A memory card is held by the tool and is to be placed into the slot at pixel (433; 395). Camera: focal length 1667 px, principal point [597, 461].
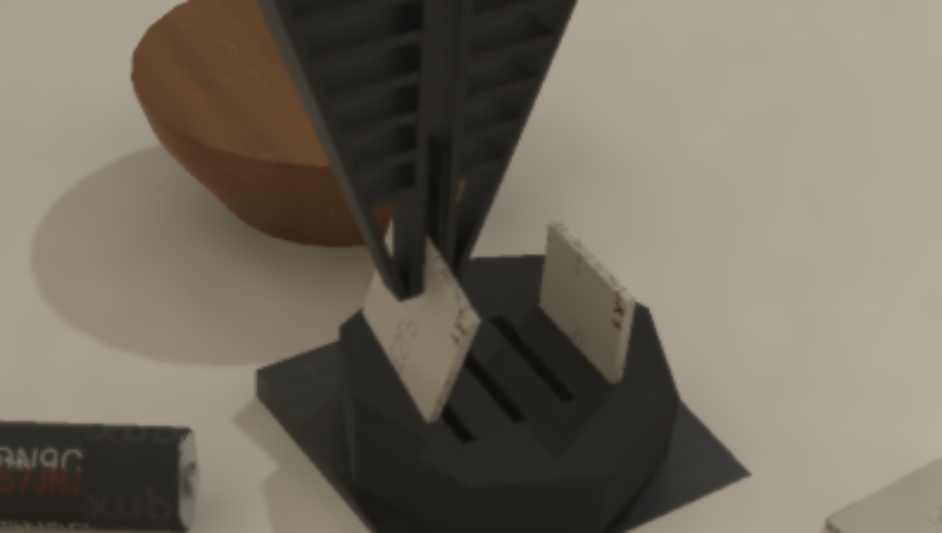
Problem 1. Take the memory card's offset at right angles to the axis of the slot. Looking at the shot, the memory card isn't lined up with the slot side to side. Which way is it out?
Left

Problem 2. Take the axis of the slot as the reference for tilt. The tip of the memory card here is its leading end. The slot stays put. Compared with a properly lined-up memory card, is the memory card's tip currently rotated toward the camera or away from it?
The tip is rotated 14.3° away from the camera.

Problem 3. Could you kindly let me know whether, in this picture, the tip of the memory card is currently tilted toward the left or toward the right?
The tip is tilted toward the left.

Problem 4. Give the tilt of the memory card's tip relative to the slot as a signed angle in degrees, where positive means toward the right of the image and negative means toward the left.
-9.7°
